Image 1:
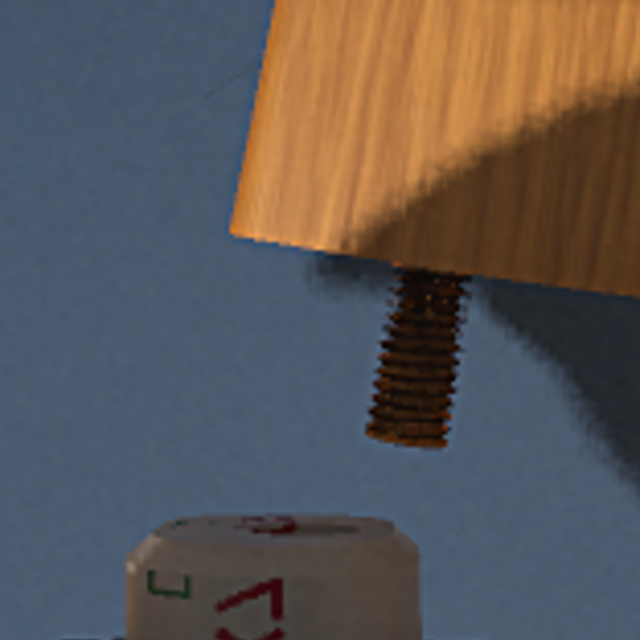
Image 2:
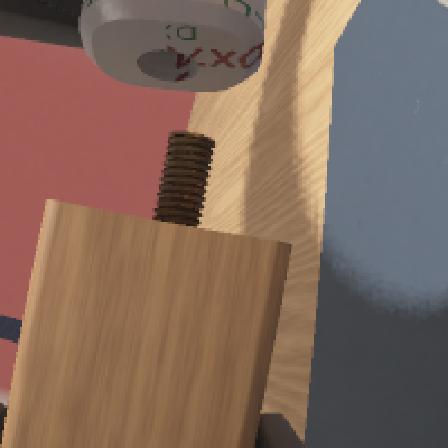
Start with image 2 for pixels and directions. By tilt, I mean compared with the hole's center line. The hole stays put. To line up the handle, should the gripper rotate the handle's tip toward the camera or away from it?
Rotate the tip 10° away from the camera.

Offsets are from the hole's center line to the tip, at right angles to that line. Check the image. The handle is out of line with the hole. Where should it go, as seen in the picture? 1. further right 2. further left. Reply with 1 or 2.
2

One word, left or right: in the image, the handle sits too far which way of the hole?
right

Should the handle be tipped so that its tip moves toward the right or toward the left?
Its tip should move toward the left.

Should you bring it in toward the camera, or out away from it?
In toward the camera

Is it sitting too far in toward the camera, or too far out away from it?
Too far out away from it

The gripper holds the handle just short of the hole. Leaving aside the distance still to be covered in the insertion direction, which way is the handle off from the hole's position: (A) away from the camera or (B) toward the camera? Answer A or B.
A
